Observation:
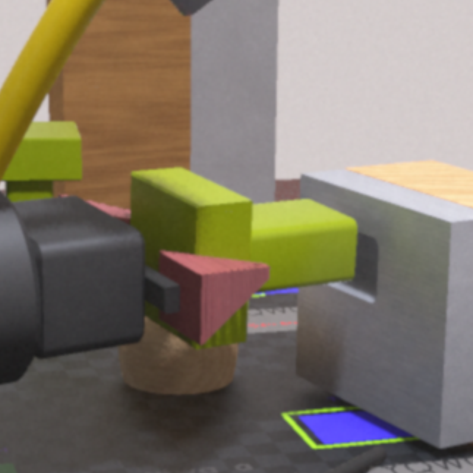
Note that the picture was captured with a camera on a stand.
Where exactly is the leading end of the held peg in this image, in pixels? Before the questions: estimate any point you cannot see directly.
(328, 239)

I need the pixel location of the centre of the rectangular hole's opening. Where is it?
(349, 261)

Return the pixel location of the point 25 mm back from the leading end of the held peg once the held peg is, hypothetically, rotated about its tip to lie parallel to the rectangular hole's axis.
(274, 245)

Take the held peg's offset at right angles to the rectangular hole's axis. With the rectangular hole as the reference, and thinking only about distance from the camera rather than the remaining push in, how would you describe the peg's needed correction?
Further from the camera

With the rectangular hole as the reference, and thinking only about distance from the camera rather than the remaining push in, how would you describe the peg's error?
Closer to the camera than the target

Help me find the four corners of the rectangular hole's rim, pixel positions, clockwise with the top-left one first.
(323, 219), (379, 239), (376, 304), (321, 282)

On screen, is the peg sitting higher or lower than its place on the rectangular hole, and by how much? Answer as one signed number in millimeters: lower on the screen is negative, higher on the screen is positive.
+9.7 mm

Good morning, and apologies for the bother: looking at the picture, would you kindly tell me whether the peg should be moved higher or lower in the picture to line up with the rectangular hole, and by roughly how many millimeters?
Lower, by 9.7 mm

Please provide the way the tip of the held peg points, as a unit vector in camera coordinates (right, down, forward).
[0.84, -0.14, 0.53]

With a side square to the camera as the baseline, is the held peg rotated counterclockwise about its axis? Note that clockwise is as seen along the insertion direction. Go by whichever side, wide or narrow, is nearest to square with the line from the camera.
no

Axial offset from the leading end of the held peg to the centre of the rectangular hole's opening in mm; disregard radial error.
10.2 mm

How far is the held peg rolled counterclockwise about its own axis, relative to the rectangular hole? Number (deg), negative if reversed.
-3

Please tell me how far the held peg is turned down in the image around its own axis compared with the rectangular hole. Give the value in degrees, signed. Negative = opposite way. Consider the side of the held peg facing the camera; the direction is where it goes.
+3

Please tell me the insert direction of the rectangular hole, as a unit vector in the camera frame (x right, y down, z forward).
[0.84, -0.14, 0.53]
